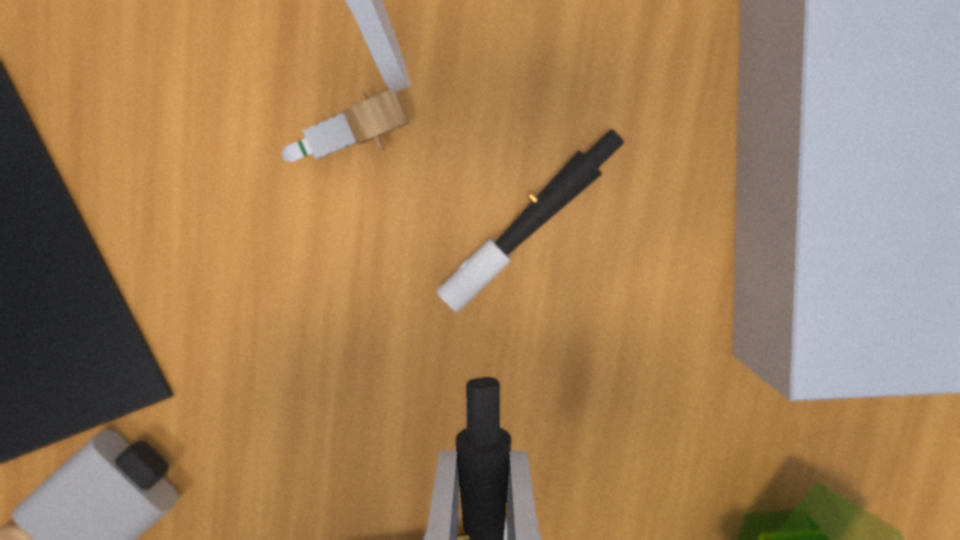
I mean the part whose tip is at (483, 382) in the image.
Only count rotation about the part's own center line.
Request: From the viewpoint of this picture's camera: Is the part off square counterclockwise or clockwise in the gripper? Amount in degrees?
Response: Counterclockwise, 17.7°
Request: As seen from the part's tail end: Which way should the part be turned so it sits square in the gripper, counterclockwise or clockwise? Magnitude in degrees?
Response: Counterclockwise, 17.7°
